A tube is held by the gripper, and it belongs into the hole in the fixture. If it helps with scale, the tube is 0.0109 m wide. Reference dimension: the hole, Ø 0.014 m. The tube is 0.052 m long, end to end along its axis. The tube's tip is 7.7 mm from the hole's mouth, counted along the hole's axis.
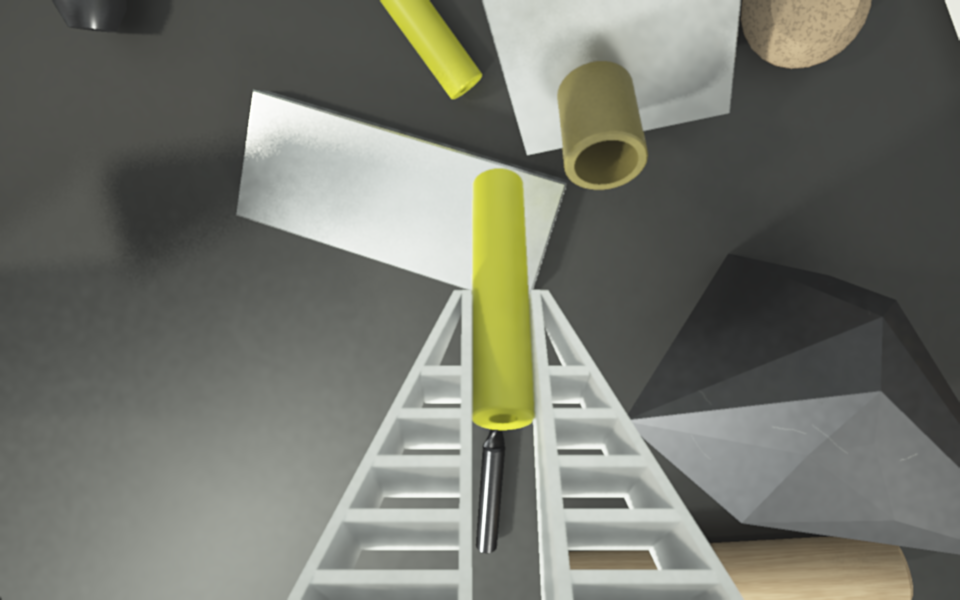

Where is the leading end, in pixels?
(497, 185)
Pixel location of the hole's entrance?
(605, 163)
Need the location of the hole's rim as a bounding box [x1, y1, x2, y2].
[574, 139, 638, 184]
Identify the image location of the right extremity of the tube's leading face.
(523, 182)
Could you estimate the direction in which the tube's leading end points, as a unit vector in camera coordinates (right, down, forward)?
[0.01, -0.86, 0.52]
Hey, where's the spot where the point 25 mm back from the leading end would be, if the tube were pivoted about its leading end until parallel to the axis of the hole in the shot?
(501, 285)
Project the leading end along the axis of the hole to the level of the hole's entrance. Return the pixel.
(497, 159)
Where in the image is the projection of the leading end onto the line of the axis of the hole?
(610, 190)
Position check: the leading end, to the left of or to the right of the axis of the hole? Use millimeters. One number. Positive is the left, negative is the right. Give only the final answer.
23.4
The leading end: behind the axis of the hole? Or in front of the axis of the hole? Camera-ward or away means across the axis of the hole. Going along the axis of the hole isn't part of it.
in front
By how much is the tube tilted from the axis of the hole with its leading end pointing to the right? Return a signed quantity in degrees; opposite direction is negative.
0
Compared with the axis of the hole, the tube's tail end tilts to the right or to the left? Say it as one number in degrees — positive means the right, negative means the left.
0
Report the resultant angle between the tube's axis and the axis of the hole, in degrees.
0°
